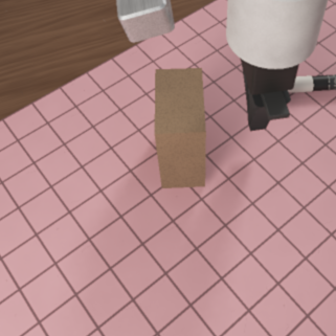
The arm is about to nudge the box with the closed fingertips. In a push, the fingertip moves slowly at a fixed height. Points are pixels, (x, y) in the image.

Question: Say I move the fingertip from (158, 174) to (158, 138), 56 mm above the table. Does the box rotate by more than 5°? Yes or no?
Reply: Yes
